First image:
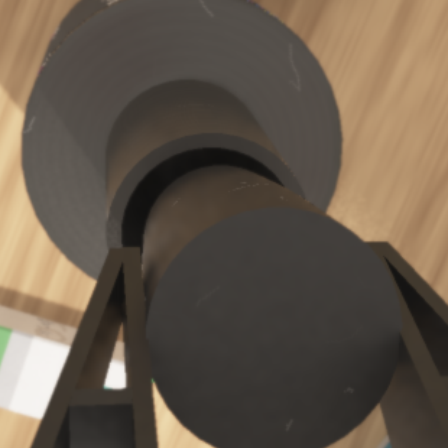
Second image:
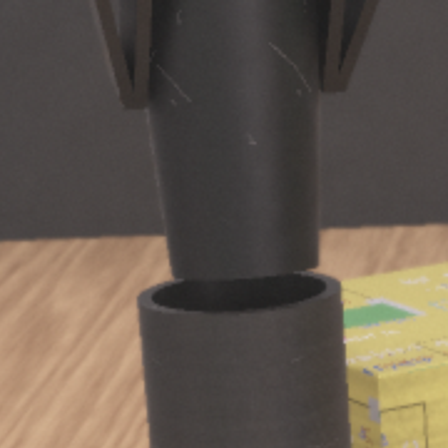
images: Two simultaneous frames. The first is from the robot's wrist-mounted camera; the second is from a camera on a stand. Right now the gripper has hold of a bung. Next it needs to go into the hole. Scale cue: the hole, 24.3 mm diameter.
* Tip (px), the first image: [219, 240]
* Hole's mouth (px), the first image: [209, 233]
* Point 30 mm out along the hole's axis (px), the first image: [236, 318]
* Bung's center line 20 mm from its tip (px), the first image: [241, 278]
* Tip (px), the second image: [245, 270]
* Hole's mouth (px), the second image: [239, 291]
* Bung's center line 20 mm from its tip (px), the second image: [234, 122]
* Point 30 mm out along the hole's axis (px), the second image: [222, 71]
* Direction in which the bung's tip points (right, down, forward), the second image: [0.07, 0.97, 0.25]
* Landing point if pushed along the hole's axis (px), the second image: [247, 290]
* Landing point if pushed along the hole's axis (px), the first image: [217, 234]
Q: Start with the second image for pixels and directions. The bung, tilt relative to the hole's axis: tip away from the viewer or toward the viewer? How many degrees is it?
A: 6 deg toward
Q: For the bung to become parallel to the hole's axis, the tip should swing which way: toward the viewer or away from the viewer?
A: Away
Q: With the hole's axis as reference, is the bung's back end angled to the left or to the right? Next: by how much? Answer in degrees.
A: 0 deg
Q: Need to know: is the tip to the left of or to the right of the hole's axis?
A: Right
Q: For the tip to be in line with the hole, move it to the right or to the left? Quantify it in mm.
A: 1.1 mm left
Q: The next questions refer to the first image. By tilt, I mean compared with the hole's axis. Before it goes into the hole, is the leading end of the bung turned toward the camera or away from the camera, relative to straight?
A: away
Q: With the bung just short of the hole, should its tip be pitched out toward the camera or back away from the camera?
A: Out toward the camera
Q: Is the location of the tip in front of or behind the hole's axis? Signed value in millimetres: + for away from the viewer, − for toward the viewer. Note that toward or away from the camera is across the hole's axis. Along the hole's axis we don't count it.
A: 0.5
